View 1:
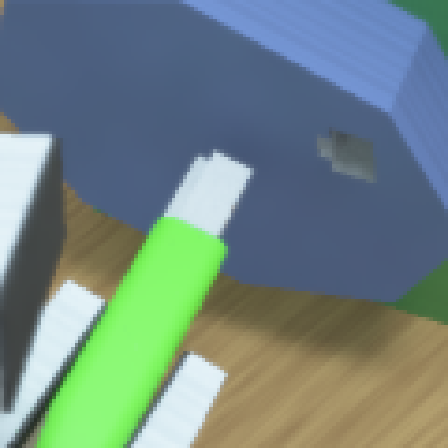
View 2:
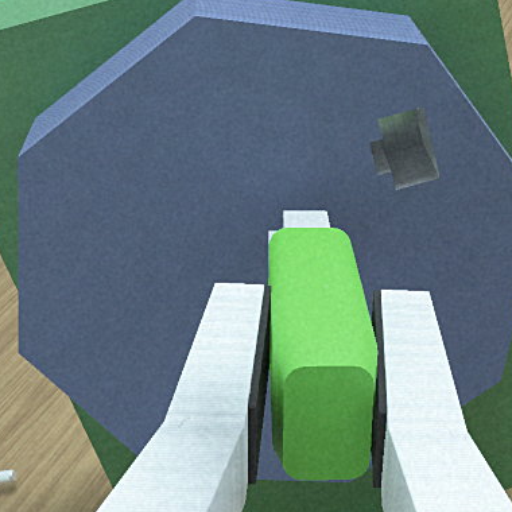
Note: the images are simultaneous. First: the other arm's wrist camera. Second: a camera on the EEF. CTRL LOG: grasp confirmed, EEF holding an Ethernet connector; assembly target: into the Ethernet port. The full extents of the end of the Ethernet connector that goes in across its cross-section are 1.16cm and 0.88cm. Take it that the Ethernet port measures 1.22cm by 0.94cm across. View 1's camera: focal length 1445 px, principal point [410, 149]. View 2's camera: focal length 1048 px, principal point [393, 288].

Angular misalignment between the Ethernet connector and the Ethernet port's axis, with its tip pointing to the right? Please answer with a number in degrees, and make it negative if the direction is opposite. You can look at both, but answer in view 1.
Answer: 2
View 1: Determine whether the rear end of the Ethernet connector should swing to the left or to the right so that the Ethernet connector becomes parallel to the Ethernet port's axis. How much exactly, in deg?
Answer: 2° right
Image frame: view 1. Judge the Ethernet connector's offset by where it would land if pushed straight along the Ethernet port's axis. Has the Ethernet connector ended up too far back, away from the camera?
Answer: Yes
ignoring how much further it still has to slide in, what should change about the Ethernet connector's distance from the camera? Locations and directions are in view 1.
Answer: make it closer
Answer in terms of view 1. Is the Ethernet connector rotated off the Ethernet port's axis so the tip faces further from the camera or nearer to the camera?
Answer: further
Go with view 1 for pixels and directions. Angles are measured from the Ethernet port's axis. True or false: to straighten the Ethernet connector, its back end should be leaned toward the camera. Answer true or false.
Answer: false
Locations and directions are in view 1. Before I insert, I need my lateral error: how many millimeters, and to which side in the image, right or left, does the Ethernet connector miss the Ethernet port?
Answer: 16.5 mm, left
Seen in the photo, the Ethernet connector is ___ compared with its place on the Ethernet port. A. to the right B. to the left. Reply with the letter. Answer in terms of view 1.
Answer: B
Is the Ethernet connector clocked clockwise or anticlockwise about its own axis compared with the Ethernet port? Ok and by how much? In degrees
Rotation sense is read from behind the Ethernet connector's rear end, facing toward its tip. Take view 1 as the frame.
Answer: 17° clockwise
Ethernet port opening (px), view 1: [352, 156]
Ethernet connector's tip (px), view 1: [226, 177]
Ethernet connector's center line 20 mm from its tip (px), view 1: [172, 275]
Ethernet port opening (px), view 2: [409, 149]
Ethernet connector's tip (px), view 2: [304, 246]
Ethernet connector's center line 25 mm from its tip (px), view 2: [312, 310]
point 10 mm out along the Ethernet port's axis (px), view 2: [420, 173]
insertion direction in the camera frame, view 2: [-0.15, -0.47, 0.87]
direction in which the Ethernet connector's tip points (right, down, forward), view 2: [-0.12, -0.38, 0.92]
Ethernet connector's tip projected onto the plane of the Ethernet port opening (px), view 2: [301, 230]
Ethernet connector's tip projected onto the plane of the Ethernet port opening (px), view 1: [241, 148]
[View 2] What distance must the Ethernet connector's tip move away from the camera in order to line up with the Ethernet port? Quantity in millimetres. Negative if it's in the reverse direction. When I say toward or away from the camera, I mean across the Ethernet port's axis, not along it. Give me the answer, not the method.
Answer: -8.1
